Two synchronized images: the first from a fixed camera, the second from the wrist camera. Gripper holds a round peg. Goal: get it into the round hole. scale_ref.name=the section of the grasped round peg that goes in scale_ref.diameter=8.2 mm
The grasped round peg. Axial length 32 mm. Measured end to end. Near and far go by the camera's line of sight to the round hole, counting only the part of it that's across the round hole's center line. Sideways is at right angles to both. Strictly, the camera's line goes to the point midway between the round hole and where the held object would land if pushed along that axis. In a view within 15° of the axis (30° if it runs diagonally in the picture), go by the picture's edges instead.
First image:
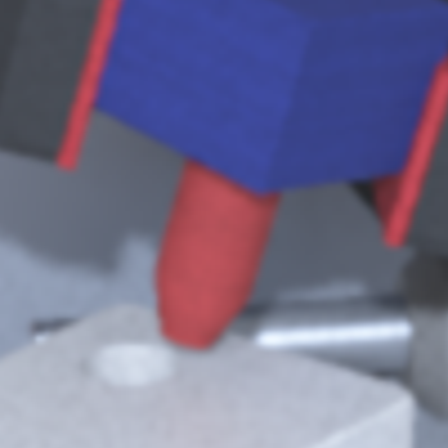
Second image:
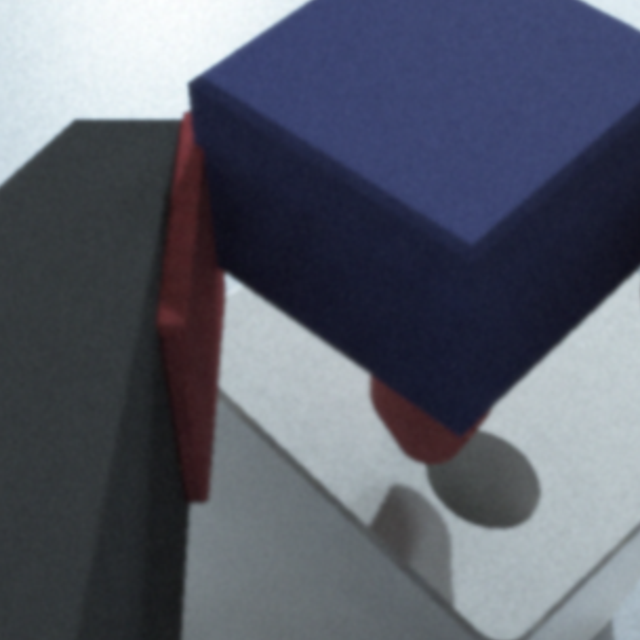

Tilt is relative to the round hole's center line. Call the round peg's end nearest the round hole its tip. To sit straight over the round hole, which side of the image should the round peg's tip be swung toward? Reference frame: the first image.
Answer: Right
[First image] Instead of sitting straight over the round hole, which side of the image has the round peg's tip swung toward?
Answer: Left
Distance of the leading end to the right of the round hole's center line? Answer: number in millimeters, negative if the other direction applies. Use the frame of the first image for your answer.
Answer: 4.7
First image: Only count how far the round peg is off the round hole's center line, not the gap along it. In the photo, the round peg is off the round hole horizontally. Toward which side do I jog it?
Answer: The left side
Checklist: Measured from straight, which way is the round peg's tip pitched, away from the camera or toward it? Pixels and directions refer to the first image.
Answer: The tip is pitched 2° toward the camera.
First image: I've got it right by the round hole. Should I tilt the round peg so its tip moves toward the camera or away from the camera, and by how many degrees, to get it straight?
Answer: Tip away from the camera, 2°
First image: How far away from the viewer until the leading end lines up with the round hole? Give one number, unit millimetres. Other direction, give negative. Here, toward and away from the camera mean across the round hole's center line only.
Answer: 0.6
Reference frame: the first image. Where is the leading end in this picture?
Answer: (186, 336)
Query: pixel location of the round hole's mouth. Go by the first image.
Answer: (129, 364)
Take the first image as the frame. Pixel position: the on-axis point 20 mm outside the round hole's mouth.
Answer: (123, 137)
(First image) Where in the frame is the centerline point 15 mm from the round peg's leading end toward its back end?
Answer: (236, 168)
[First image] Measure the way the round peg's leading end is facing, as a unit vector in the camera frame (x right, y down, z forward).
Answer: [-0.20, 0.88, 0.44]
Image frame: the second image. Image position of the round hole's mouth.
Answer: (483, 478)
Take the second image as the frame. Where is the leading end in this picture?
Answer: (430, 436)
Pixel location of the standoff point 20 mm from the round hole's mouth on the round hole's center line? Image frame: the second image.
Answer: (596, 280)
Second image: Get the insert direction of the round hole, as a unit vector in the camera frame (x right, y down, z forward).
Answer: [-0.29, 0.67, 0.69]
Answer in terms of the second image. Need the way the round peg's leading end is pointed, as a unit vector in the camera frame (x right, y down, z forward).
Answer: [0.00, 0.67, 0.74]
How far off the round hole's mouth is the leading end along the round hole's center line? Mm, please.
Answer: 2.6 mm
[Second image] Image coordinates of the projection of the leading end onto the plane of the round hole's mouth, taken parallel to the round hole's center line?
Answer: (418, 459)
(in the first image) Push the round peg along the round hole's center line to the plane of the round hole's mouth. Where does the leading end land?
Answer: (186, 365)
